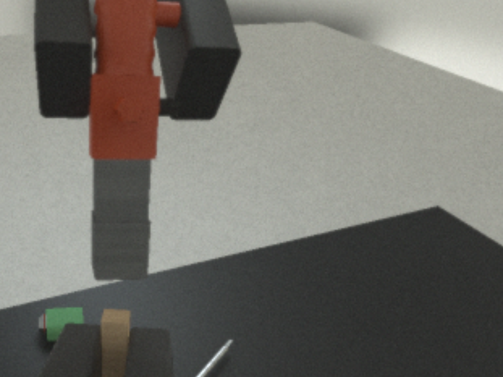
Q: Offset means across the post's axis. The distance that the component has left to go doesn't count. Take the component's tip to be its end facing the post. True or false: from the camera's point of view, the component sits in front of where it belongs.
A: False
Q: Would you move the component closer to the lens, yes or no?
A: Yes
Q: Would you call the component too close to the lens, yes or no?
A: No
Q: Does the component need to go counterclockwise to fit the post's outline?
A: No
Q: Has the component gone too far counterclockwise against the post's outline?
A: Yes
